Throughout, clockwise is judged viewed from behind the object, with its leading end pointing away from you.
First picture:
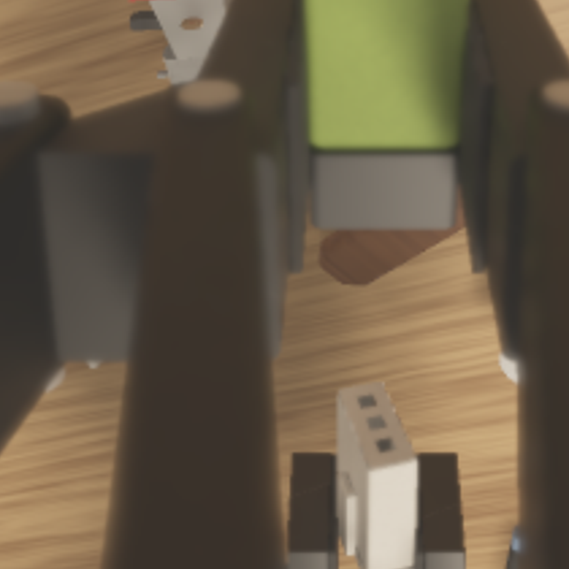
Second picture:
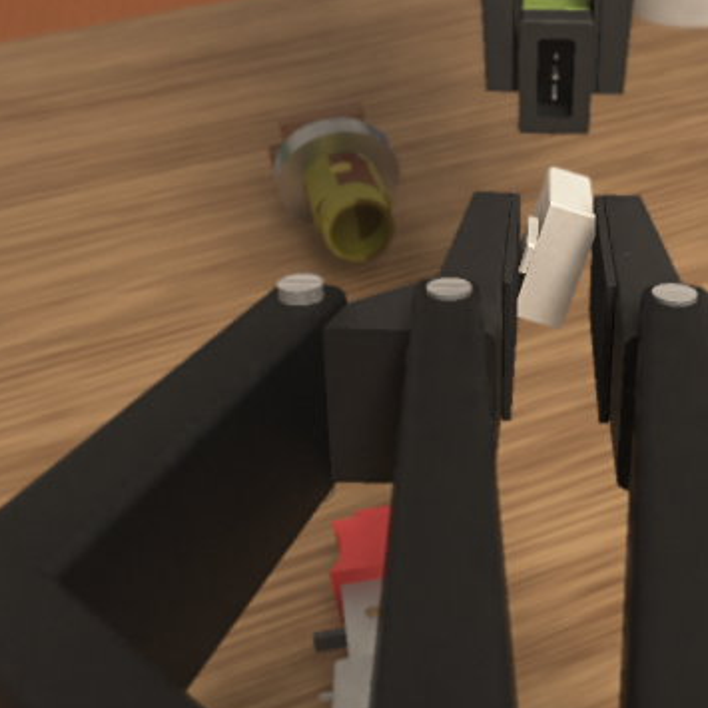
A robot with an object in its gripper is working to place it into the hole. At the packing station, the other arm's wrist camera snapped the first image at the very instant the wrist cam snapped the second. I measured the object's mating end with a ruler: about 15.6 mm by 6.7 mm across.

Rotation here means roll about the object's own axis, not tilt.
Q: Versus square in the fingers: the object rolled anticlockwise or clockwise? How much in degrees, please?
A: Clockwise, 17°
